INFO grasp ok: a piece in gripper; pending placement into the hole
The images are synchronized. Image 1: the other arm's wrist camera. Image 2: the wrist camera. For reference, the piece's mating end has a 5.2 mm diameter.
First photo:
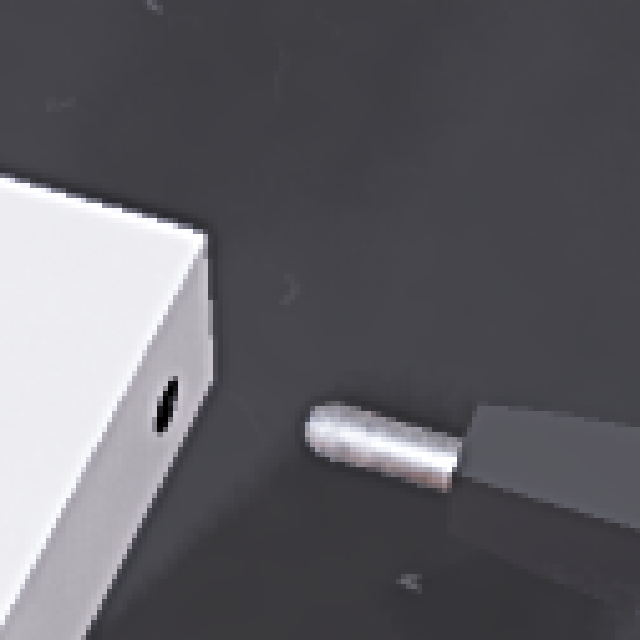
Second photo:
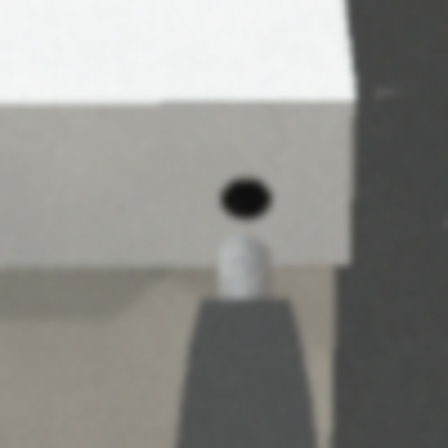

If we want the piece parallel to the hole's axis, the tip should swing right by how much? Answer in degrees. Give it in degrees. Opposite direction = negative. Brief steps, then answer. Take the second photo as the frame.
Tip at (244, 247)
20 mm back along its center line: (246, 370)
If it were straight, that would be at (246, 370)
The difference has a component of 0.0 px right
At about 10.82 px/mm, that's 0.0 / 10.82 = 0.0 mm
Its back end leans asin(0.0 / 20) = 0° that way
Final answer: 0
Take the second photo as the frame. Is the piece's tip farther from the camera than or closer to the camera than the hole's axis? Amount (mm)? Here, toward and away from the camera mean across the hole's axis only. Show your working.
The second photo: tip at (244, 247), hole at (246, 199)
The first photo: tip at (311, 424), hole at (166, 406)
Let g be the gap along the axis, d the offset away from the second photo's camera, and s the offset to the right in the second photo
s ≈ -0.2 mm
In the second photo it looks 4.9 mm out along the axis: 0.55 g + 0.83 d = 4.9
In the first photo it looks 13.7 mm out along the axis: 0.96 g + 0.22 d + 0.15 s = 13.7
Solving: g = 15.3 mm, d = -4.2 mm
Final answer: Closer, 4.2 mm
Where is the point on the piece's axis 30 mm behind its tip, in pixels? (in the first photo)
(614, 512)
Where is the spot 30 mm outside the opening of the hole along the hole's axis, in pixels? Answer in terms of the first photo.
(458, 491)
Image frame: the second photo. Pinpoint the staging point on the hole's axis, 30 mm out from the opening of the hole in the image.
(248, 370)
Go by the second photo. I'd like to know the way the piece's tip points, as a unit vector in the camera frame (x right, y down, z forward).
[-0.01, -0.52, 0.86]
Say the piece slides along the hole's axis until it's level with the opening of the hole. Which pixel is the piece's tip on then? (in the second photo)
(243, 167)
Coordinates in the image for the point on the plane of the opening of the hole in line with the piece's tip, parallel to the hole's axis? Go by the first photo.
(163, 381)
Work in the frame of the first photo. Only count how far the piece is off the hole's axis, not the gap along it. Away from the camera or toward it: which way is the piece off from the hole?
toward
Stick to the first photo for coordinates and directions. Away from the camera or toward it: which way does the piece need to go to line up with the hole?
away
